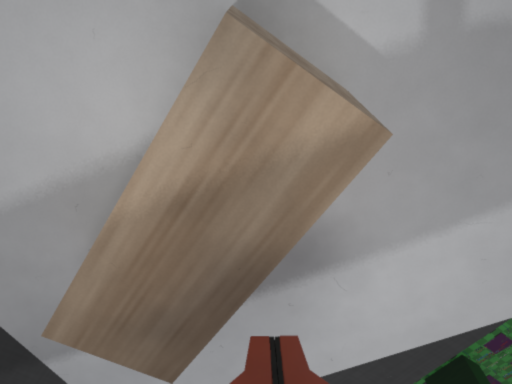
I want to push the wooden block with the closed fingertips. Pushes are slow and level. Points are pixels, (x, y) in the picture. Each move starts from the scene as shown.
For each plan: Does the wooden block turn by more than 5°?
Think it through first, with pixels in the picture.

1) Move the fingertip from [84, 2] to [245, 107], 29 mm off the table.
Center of mass: [199, 207]
Looking along the push, its line passes 50 mm left of the center of mass.
Pushing on the left turns it clockwise.
Answer: Yes.

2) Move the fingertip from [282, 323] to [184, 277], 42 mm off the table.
Center of mass: [199, 207]
Looking along the push, its line passes 31 mm left of the center of mass.
Pushing on the left turns it clockwise.
Answer: Yes.
